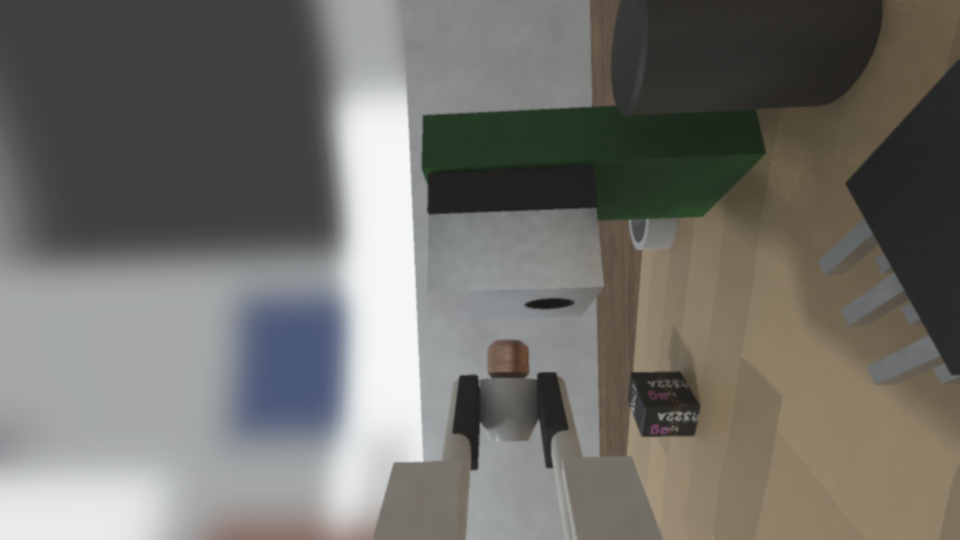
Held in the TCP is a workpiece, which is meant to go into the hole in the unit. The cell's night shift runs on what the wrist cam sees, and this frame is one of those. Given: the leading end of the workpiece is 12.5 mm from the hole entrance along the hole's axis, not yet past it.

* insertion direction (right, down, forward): [-0.02, -0.95, 0.30]
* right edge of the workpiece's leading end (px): (522,341)
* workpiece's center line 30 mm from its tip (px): (509,426)
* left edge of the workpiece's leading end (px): (493,341)
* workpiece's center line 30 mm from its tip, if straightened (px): (510,426)

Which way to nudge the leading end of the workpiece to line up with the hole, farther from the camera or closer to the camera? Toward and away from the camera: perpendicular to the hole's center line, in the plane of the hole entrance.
closer

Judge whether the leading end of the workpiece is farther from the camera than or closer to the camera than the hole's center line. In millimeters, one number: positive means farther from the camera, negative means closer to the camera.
6
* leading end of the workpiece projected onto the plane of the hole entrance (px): (506,308)

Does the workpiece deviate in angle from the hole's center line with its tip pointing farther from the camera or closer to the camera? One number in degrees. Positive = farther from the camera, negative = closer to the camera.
0
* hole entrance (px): (549,303)
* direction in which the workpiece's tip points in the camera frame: [0.00, -0.95, 0.31]

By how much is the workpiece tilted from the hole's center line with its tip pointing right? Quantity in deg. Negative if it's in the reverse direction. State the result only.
1
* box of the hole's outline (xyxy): [527, 298, 571, 308]
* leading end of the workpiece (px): (507,341)
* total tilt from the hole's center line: 1°
